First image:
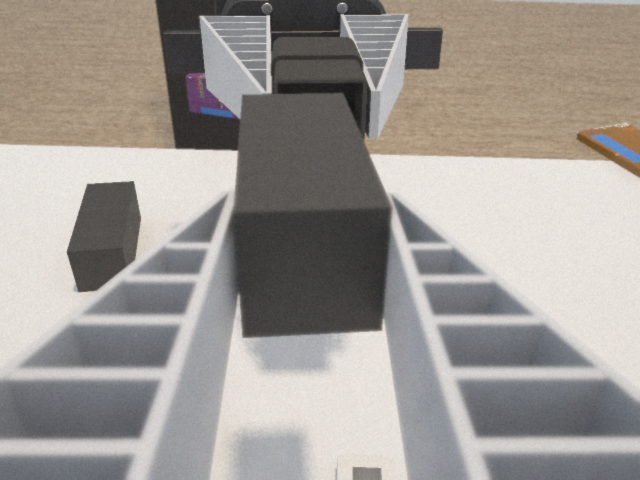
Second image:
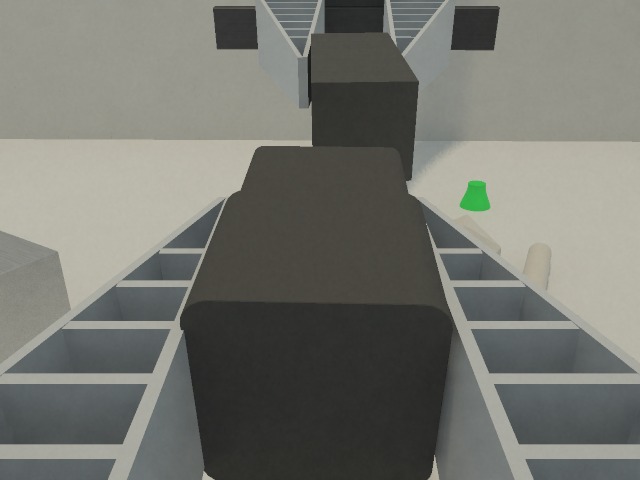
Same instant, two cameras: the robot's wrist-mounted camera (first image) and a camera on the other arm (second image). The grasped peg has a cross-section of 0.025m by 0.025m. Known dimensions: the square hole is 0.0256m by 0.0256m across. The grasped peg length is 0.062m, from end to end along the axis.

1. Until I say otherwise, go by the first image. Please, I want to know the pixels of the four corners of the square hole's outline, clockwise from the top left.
(277, 83), (363, 82), (359, 162), (280, 163)
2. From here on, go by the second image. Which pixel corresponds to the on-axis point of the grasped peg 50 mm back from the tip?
(351, 81)
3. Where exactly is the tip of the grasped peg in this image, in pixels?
(363, 133)
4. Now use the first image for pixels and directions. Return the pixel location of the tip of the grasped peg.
(293, 141)
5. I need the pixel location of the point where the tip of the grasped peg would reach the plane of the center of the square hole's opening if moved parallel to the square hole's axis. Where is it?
(293, 105)
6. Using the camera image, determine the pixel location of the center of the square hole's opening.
(320, 124)
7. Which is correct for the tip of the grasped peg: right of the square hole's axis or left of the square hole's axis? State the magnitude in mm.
Left, 8 mm
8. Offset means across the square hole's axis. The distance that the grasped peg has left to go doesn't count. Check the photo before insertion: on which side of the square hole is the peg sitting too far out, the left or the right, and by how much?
The left, 8 mm
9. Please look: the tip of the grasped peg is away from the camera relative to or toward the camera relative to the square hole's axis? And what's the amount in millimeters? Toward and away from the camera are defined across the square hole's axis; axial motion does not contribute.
Toward, 6 mm
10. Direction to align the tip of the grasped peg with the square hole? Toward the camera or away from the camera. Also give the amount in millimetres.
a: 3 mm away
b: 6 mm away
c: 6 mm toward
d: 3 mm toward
b
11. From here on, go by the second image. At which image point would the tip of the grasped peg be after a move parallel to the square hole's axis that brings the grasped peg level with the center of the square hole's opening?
(368, 185)
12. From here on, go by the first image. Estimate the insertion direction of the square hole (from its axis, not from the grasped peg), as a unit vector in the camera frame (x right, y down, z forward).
[-0.04, -0.51, 0.86]
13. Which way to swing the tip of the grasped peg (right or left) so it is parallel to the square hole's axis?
Right
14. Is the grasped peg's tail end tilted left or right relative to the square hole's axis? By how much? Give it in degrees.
Right, 3°
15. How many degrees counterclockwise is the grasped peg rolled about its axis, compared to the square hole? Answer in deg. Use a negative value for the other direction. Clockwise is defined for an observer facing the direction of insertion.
-1
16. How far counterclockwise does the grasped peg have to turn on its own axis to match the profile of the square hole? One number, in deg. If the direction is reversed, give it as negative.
+1
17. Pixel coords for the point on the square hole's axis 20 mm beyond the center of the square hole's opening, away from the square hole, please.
(323, 148)
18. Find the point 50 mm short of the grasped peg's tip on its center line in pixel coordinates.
(308, 239)
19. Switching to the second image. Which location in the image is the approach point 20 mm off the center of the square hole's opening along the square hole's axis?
(328, 172)
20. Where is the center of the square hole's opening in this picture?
(326, 211)
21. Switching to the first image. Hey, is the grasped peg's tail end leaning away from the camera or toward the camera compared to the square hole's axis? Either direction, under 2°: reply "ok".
ok
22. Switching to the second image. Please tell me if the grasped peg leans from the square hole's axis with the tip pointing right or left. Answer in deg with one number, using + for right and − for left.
+3
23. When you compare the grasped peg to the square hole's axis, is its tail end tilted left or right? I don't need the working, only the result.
Left
